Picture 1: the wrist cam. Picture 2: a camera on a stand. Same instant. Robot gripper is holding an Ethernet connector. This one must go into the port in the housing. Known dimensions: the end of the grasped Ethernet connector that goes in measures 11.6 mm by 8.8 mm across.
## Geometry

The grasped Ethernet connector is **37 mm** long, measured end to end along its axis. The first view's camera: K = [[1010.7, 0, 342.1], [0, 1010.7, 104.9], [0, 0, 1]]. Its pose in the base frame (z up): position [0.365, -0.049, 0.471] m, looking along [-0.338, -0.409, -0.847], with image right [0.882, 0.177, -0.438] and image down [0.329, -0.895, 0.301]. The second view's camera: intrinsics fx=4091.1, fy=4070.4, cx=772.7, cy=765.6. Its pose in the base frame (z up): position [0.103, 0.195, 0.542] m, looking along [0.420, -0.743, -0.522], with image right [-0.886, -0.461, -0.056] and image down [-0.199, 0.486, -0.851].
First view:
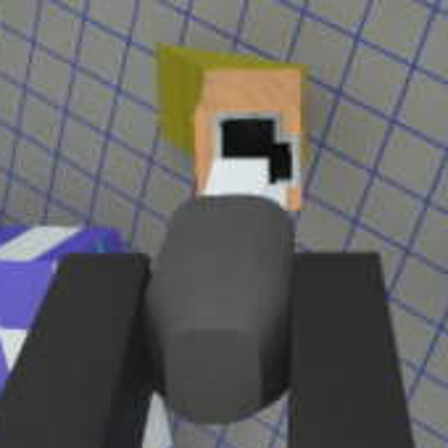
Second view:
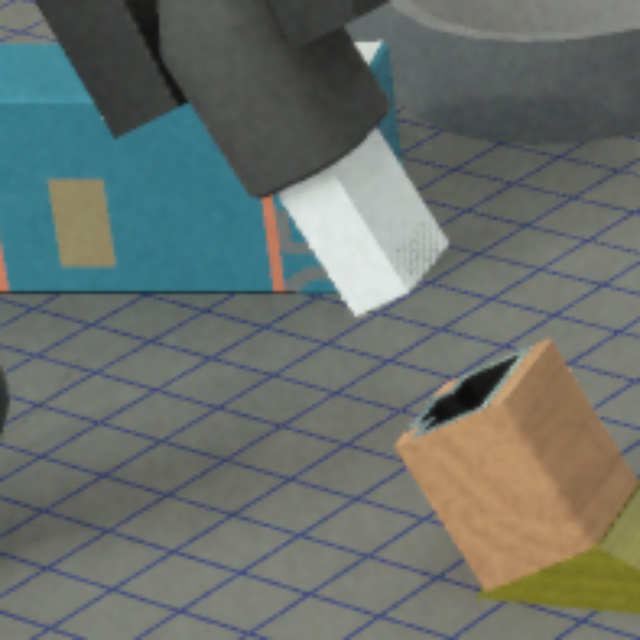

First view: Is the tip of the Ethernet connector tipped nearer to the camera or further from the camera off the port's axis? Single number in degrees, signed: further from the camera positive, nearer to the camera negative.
+0.7
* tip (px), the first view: [242, 202]
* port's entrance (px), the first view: [248, 161]
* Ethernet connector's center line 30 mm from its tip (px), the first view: [220, 333]
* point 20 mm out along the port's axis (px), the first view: [238, 227]
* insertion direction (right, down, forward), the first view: [-0.02, -0.34, 0.94]
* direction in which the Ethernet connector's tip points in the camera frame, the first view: [-0.02, -0.33, 0.95]
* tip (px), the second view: [404, 281]
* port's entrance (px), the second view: [473, 392]
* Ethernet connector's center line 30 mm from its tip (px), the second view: [240, 22]
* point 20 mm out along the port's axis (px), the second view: [368, 223]
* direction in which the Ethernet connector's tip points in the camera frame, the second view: [0.49, 0.80, 0.35]
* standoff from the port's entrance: 13 mm
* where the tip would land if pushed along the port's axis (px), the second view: [473, 392]
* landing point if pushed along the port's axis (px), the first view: [248, 160]
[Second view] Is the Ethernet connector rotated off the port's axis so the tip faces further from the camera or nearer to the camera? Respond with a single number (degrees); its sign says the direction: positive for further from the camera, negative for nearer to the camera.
+0.6
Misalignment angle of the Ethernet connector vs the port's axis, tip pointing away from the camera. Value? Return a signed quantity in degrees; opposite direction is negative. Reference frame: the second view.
+0.6
